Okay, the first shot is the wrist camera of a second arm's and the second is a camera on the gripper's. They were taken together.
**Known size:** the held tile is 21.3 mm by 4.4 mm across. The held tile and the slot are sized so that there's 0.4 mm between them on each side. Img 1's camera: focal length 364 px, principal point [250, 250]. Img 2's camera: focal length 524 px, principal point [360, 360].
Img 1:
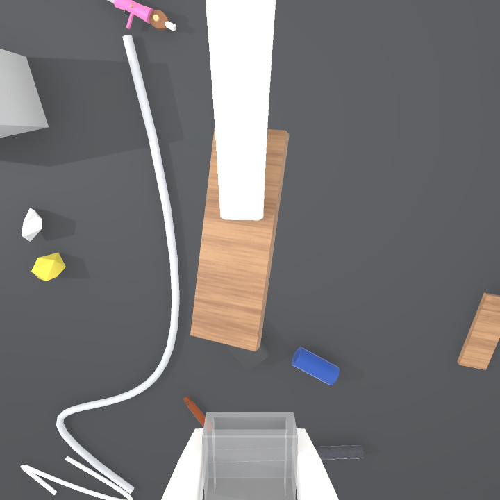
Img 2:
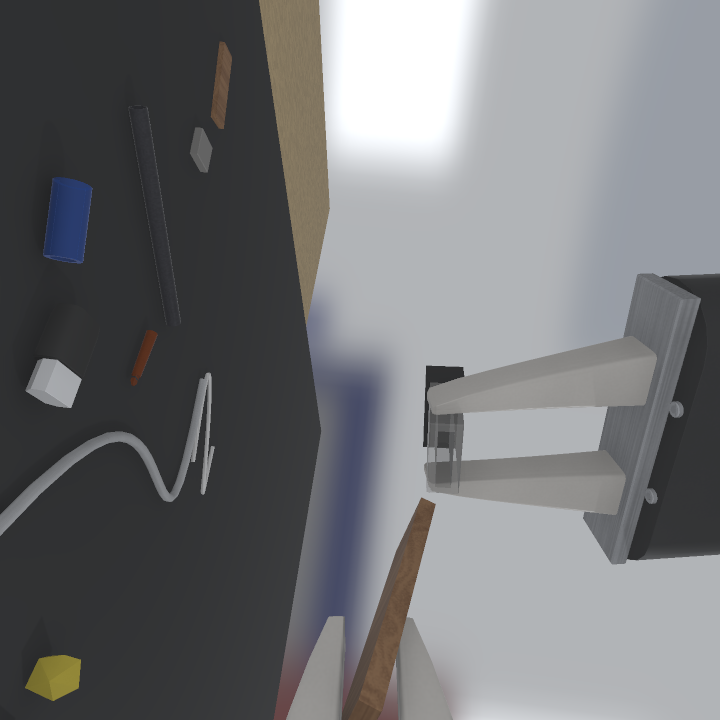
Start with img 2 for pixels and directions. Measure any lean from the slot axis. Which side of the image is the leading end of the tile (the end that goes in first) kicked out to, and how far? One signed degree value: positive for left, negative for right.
-9°

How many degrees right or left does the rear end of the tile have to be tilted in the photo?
9° right.

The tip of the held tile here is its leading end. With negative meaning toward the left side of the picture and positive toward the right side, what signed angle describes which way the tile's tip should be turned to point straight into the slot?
-9°

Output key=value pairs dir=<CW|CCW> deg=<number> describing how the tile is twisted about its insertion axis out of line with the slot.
dir=CW deg=19

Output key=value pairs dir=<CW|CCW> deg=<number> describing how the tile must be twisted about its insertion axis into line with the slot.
dir=CCW deg=19

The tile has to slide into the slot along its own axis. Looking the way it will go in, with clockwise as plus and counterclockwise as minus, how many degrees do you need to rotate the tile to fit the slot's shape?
-19°

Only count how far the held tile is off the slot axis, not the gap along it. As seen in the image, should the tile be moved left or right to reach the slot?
Right

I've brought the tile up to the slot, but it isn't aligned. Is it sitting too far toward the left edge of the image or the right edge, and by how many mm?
The left edge, 8.8 mm

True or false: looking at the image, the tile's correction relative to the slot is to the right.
True

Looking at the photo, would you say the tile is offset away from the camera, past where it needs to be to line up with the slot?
Yes

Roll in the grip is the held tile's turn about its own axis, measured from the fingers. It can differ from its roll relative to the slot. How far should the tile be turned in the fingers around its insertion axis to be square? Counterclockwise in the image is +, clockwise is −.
19°

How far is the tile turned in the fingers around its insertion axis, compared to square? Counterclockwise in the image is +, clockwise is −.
-19°

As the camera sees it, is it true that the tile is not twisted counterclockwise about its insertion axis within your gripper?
Yes

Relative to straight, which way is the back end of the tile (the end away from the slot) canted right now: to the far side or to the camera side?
Camera side
